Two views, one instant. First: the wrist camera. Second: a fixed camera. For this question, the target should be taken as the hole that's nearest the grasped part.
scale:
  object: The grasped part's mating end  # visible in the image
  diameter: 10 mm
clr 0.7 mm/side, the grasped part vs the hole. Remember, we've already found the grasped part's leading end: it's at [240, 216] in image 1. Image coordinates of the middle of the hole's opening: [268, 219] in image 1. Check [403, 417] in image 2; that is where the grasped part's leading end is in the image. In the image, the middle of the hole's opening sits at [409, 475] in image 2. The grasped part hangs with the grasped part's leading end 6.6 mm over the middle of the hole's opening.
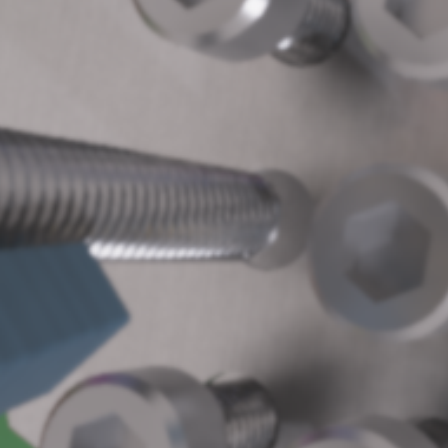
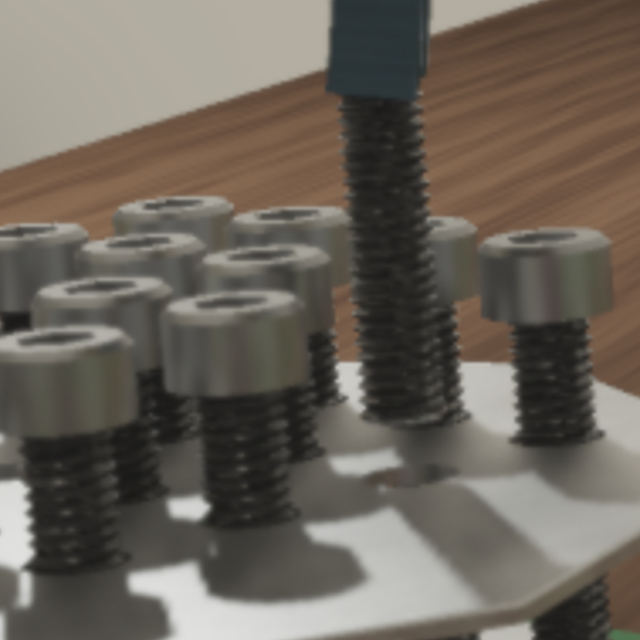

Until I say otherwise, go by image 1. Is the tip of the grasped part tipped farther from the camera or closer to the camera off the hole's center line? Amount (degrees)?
0°

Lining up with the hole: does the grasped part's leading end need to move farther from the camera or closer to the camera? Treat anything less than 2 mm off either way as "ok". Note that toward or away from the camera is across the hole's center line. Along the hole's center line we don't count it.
ok
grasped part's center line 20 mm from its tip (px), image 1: [132, 206]
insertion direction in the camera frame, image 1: [0.27, 0.09, 0.96]
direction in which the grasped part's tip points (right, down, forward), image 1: [0.26, 0.09, 0.96]
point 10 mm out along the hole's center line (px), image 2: [402, 388]
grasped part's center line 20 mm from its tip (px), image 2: [390, 241]
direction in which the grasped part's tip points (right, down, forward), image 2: [0.06, 0.99, 0.16]
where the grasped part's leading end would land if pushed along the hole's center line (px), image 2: [408, 475]
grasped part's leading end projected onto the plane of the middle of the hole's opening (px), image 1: [268, 218]

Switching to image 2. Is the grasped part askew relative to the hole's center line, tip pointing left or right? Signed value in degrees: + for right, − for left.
0
